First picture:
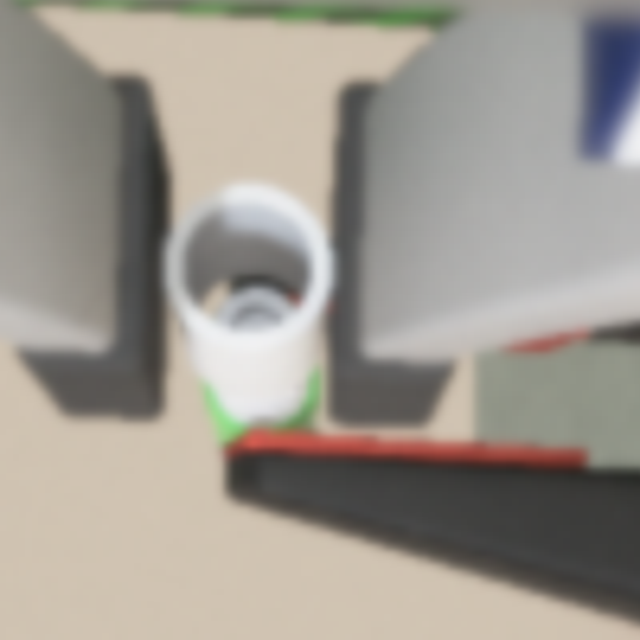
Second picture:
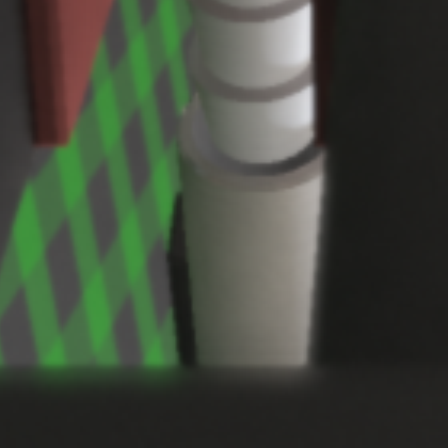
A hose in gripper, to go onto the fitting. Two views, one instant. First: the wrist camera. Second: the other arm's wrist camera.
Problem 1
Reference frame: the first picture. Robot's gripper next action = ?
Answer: It's lined up and straight, so slide it straight on.
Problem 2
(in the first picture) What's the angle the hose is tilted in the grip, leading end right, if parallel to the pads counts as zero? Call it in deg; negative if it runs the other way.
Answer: -0.1
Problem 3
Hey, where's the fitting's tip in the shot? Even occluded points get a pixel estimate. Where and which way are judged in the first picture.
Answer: [256, 331]
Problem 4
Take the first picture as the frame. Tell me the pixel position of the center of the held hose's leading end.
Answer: [254, 331]
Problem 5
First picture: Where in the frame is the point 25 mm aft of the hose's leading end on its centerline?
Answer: [248, 271]
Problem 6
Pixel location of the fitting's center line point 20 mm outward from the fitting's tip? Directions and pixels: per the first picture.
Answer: [251, 284]
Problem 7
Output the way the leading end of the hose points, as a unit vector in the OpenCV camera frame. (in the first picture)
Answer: [-0.04, 0.06, 1.00]
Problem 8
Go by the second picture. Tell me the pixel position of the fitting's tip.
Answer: [263, 124]
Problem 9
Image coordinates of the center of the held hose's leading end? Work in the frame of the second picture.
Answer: [263, 124]
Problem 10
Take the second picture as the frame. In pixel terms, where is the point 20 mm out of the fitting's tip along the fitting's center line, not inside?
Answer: [275, 329]
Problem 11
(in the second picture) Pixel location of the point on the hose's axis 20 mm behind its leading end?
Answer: [276, 329]
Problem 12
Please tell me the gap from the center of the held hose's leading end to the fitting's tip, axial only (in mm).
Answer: 0.2 mm
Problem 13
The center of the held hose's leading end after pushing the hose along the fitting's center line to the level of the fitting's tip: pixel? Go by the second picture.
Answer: [263, 122]
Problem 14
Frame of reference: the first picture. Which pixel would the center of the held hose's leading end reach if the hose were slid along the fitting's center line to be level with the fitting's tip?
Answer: [254, 331]
